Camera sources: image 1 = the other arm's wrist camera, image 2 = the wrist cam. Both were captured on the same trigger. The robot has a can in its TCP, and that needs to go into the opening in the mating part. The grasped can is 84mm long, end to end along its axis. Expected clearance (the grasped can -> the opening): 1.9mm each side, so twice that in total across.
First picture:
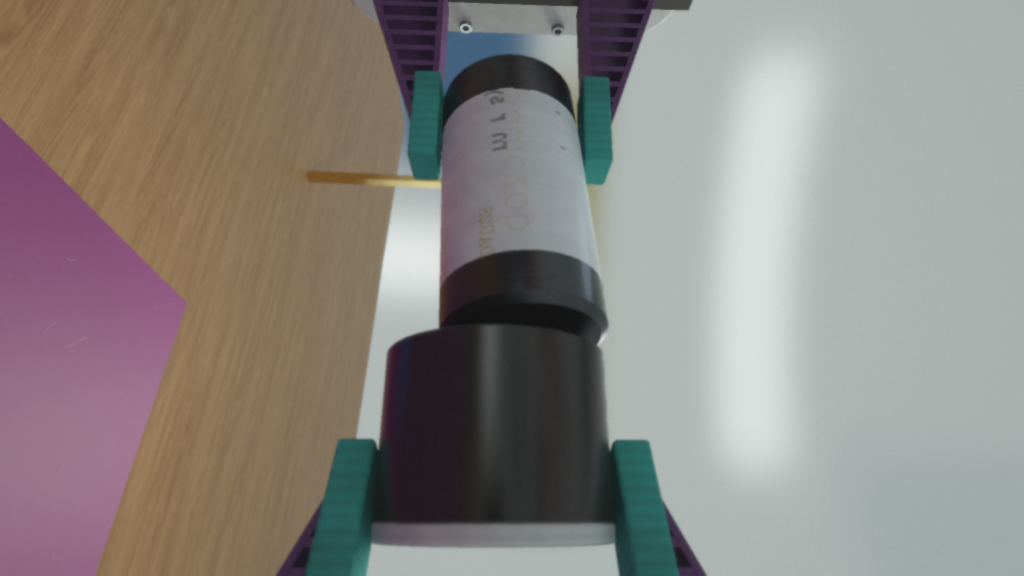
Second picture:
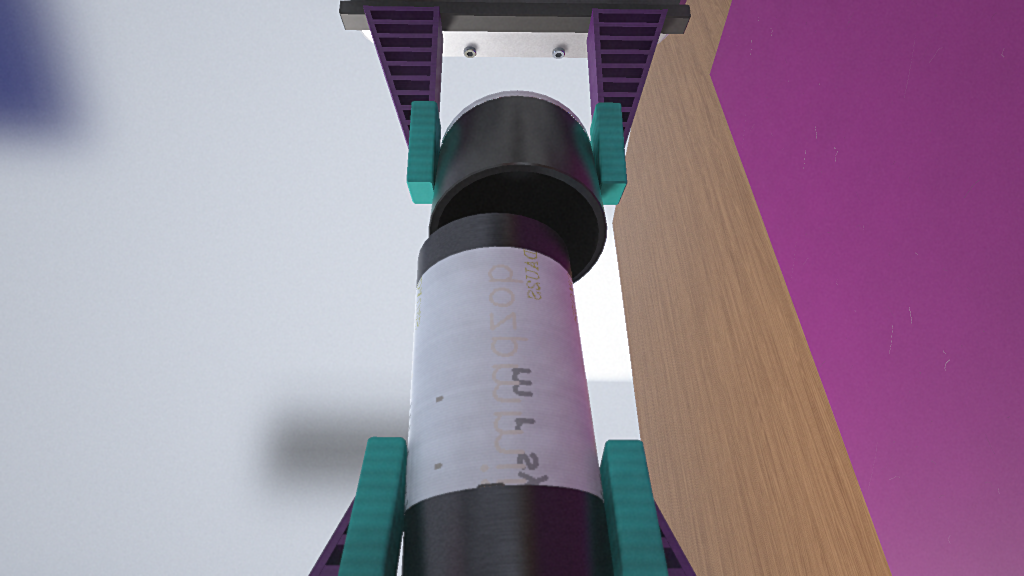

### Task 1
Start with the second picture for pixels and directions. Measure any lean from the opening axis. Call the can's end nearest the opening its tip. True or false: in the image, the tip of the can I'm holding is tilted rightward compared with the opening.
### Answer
False

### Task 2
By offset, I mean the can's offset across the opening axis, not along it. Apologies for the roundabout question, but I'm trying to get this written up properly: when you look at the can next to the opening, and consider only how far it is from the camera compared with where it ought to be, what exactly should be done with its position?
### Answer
Move it closer to the camera

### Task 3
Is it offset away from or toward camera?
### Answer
Away

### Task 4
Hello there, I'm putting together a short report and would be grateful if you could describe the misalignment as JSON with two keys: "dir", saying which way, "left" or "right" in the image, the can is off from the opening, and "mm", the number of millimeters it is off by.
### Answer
{"dir": "left", "mm": 6.8}

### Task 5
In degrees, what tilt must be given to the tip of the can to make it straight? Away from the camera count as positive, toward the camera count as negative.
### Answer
+10°

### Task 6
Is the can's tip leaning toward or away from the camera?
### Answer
It's leaning toward the camera.
